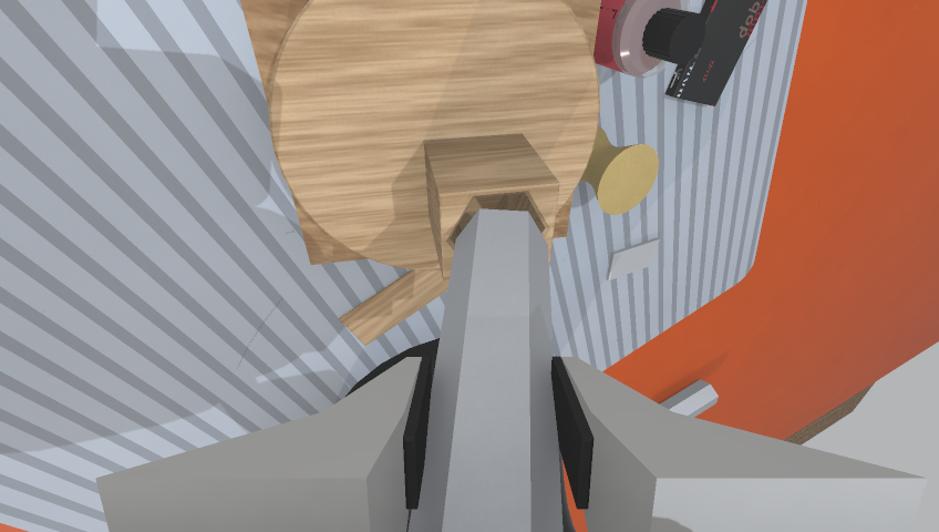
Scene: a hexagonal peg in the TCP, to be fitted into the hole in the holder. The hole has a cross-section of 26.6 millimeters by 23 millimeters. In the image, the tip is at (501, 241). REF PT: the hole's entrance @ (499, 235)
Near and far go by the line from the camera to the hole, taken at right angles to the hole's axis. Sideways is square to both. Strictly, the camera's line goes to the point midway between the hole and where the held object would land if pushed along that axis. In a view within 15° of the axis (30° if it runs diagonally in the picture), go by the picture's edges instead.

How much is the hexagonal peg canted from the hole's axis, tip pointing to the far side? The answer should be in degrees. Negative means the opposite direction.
-1
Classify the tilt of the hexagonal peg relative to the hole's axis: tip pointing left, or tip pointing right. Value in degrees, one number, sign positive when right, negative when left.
17
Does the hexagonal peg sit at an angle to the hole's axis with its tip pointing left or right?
right
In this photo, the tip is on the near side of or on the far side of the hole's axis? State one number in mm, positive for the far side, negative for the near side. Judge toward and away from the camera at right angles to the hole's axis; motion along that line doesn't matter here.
-0.1
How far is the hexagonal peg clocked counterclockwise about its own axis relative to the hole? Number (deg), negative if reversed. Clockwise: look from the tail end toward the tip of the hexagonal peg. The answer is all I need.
0
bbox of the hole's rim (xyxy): [453, 195, 544, 271]
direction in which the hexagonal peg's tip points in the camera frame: [0.08, -0.70, 0.71]
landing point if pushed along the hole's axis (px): (498, 234)
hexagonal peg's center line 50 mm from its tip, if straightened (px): (569, 396)
